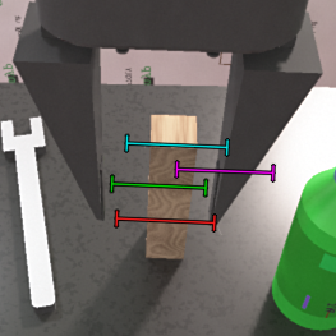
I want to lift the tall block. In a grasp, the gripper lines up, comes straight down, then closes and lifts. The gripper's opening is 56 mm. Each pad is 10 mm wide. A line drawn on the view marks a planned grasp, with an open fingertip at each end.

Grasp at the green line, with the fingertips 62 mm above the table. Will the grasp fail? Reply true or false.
false
